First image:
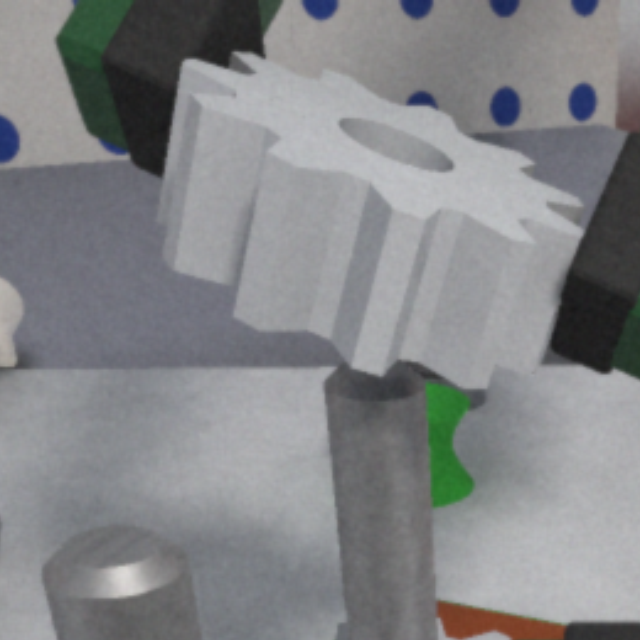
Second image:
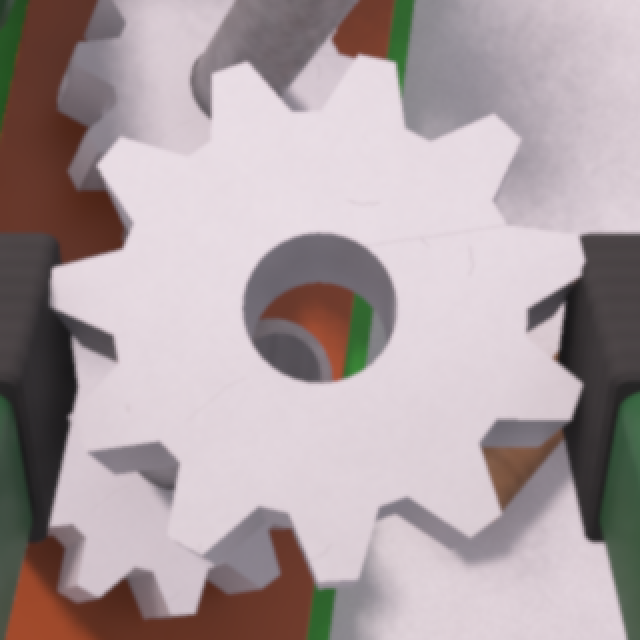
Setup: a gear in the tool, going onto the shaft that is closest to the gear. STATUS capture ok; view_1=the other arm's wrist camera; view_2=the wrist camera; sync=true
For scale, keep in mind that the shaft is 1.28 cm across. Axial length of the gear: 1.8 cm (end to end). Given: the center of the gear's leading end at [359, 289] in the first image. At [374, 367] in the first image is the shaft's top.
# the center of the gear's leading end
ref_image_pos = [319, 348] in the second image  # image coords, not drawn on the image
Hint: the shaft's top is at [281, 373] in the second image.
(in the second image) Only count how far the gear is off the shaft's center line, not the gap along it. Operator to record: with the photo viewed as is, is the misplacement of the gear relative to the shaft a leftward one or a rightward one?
Rightward
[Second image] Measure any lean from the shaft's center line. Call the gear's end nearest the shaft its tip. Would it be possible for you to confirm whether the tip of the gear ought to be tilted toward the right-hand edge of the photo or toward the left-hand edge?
It ought to be tilted toward the left-hand edge.
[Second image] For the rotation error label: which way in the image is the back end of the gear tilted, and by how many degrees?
Left, 19°
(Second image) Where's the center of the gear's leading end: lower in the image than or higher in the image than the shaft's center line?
higher
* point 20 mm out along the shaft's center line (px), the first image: [362, 200]
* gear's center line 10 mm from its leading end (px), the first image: [380, 209]
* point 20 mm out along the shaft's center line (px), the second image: [346, 331]
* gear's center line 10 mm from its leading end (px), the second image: [319, 326]
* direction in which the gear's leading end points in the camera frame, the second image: [0.00, 0.19, 0.98]
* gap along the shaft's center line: 9.9 mm
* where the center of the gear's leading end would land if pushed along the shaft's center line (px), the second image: [289, 367]
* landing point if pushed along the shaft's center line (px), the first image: [365, 368]
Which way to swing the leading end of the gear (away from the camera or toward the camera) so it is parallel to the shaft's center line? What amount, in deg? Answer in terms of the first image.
toward, 5°
